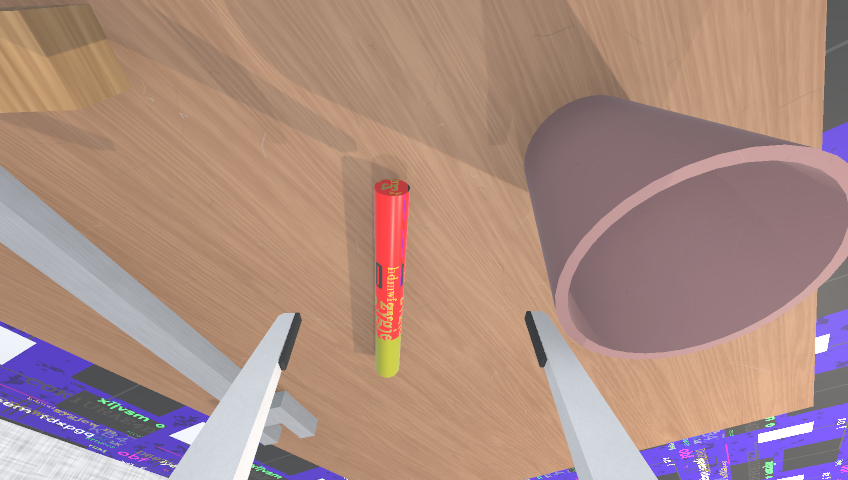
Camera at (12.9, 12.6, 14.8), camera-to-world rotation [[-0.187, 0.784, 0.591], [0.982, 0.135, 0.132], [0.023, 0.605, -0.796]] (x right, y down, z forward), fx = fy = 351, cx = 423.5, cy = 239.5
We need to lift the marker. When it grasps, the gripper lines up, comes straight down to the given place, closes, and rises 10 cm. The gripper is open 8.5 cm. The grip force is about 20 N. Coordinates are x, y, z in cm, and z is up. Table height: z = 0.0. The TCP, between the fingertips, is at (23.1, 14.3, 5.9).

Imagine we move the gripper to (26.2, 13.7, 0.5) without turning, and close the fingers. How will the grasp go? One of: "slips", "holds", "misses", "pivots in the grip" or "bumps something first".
holds
